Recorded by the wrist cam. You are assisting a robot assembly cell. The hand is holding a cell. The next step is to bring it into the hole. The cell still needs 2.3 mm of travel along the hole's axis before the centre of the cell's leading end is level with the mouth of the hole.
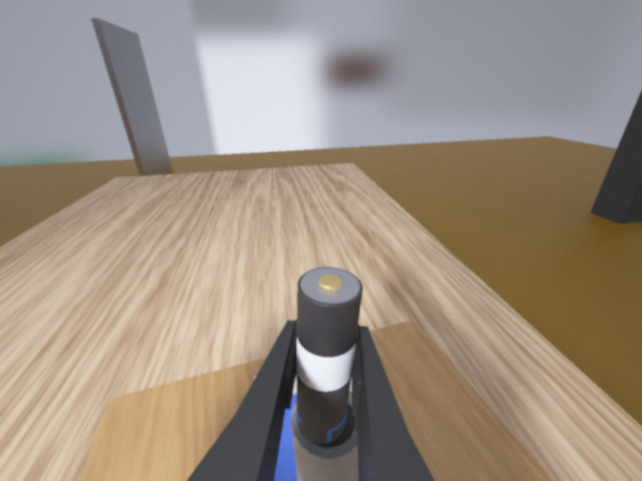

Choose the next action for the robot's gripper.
Tilt the cell's upper end 4° to the left, pivoting on its lower end. Move the cell 3.4 mm to the right and 1.7 mm further from the camera. Then push it straight in.
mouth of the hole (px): [328, 417]
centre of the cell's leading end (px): [320, 417]
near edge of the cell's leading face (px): [321, 443]
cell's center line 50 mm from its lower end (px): [326, 330]
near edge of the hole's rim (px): [329, 445]
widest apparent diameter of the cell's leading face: 49 px
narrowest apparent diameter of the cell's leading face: 48 px
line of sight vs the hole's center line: 32°
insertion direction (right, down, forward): [0.02, 0.89, 0.46]
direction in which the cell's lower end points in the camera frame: [-0.04, 0.89, 0.46]
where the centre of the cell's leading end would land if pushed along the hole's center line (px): [321, 421]
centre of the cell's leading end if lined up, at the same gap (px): [328, 413]
